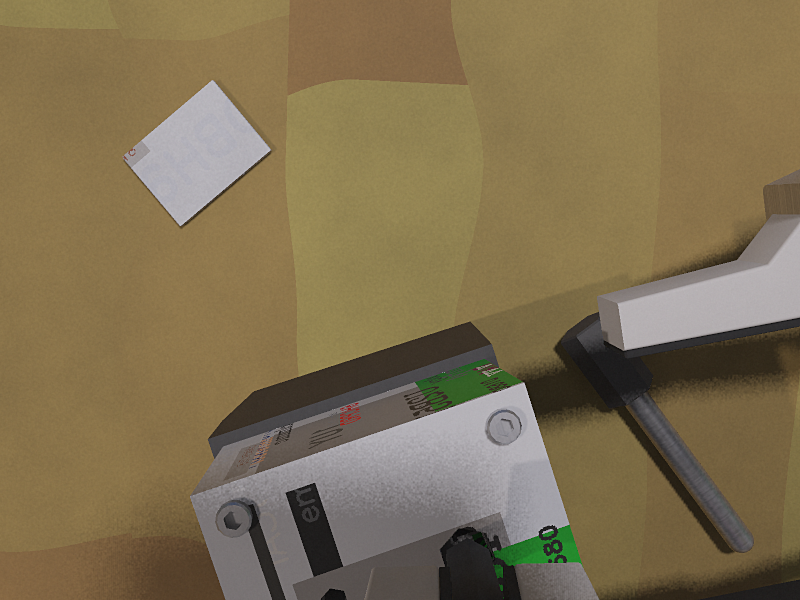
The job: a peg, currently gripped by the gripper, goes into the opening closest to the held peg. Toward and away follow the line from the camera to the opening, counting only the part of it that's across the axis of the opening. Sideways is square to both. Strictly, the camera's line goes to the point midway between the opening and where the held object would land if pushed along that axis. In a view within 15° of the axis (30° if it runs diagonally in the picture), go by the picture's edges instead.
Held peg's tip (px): x=467, y=561
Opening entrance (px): x=467, y=554
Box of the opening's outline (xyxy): [441, 529, 493, 580]
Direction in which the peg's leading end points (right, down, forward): [0.02, 0.04, 1.00]
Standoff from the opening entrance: 0.0019 m
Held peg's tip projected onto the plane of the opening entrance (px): x=466, y=557
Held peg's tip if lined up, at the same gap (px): x=469, y=558
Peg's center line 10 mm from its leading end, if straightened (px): x=478, y=585
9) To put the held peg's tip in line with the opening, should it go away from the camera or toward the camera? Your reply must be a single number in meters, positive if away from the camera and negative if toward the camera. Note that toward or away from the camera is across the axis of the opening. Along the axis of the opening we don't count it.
-0.0003
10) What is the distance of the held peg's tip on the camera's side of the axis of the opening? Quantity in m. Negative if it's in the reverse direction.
-0.0003
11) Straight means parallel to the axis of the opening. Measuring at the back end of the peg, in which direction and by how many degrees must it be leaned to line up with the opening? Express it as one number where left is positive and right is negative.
-3.8°
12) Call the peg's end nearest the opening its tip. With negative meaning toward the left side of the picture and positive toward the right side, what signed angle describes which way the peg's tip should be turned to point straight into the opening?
-3.8°
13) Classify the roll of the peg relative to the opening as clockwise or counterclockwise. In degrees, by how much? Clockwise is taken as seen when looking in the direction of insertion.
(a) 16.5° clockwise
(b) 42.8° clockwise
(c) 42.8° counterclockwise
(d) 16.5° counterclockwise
a
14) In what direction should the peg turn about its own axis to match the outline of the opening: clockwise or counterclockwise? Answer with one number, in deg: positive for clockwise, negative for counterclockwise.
-16.5
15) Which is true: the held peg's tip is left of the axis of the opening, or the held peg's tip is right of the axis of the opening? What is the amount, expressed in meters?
0.0004 m left
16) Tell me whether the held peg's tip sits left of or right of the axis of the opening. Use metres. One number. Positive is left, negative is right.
0.0004
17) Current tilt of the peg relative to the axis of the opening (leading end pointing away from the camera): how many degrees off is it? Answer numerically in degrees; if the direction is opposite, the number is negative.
6.1
